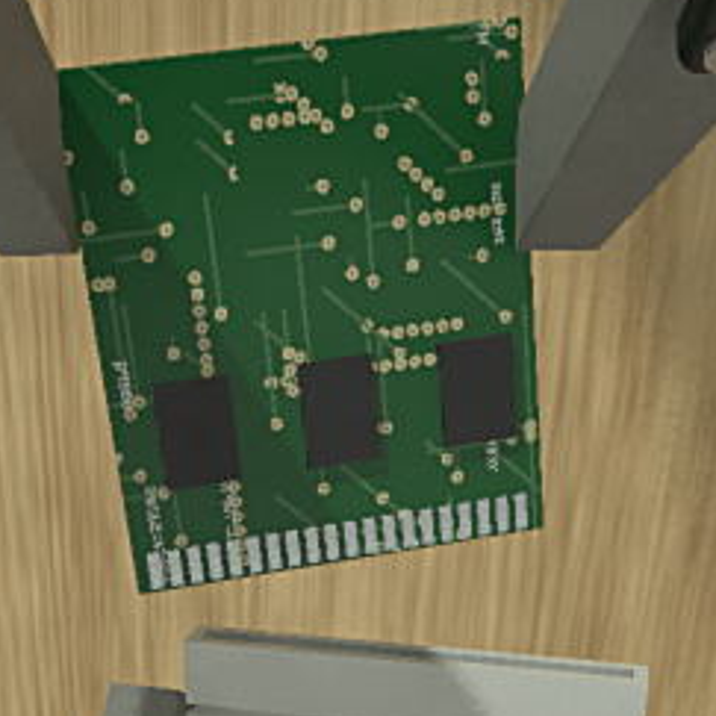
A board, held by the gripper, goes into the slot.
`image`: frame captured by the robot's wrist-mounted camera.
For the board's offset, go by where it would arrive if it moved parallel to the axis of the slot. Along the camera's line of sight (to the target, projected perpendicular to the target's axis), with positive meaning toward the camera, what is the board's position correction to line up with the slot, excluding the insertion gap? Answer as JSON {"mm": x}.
{"mm": 5.8}
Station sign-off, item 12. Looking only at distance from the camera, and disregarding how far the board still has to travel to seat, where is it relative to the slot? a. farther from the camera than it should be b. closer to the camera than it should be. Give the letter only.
a
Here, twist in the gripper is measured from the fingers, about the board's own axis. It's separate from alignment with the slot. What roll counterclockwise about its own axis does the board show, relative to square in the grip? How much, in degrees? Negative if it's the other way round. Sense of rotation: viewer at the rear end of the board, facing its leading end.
11.1
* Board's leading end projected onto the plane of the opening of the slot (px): (342, 631)
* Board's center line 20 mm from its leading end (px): (322, 359)
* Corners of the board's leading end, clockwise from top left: (140, 591), (536, 525), (541, 528), (141, 595)
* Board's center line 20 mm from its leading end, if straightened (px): (347, 358)
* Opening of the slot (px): (407, 652)
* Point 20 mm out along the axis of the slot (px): (415, 452)
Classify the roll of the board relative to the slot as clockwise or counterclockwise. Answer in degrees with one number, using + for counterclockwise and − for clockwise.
26.1
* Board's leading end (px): (343, 559)
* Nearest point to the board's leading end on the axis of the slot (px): (410, 577)
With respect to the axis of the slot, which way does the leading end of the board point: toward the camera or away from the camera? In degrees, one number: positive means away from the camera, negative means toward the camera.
-1.5
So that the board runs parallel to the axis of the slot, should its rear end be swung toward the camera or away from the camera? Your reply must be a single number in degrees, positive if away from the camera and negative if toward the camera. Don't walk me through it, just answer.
-1.5
